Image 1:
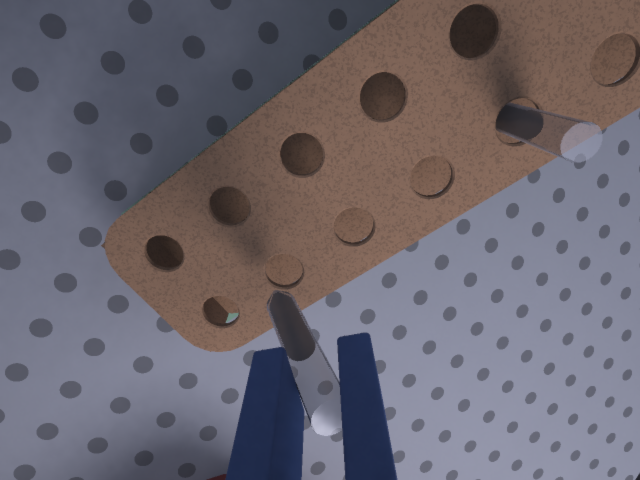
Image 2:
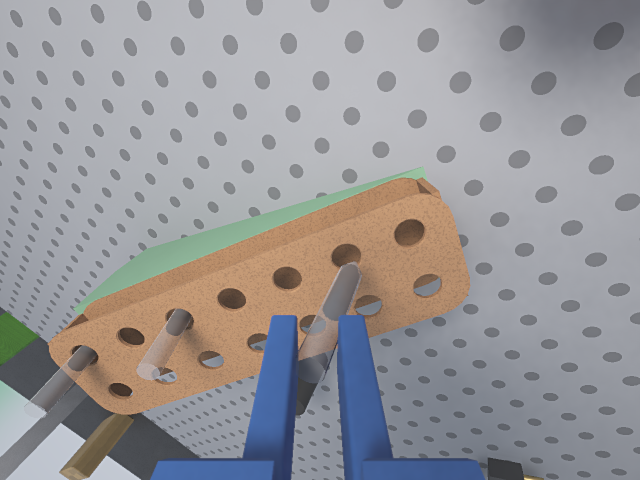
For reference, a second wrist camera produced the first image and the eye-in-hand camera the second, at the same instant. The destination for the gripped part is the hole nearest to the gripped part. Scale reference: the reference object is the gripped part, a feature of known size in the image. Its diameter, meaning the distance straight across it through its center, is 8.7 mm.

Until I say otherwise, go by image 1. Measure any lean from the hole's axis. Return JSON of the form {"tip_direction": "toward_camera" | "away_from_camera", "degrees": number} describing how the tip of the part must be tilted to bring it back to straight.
{"tip_direction": "toward_camera", "degrees": 8}

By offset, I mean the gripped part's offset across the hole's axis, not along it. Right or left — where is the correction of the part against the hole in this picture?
Right

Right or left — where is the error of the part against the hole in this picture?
Left

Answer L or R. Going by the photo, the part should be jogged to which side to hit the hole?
R

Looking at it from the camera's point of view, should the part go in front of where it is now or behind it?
front

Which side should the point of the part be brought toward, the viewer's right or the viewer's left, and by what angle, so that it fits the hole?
The viewer's right, 16°
